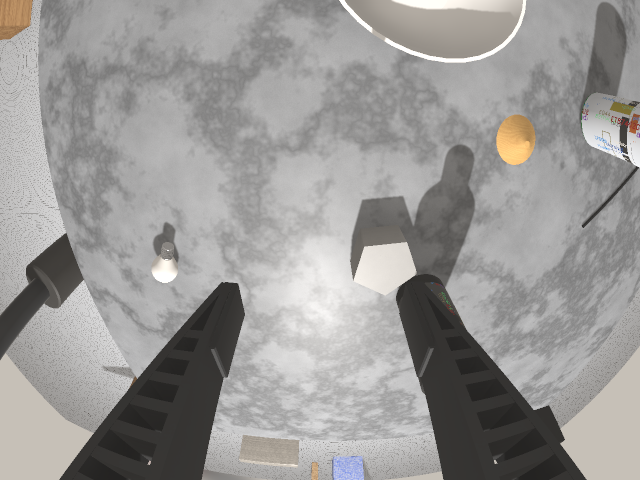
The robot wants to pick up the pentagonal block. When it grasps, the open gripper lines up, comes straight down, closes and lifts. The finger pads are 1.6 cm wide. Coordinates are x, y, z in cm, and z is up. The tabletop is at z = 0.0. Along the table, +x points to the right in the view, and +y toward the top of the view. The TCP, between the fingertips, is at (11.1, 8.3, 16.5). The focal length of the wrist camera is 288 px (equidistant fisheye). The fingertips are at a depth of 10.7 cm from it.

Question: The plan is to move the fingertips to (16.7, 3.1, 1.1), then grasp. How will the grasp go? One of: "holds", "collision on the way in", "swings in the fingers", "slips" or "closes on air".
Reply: holds

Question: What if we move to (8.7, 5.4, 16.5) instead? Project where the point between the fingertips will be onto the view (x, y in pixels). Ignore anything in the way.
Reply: (267, 346)

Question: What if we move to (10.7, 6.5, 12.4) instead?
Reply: (313, 273)
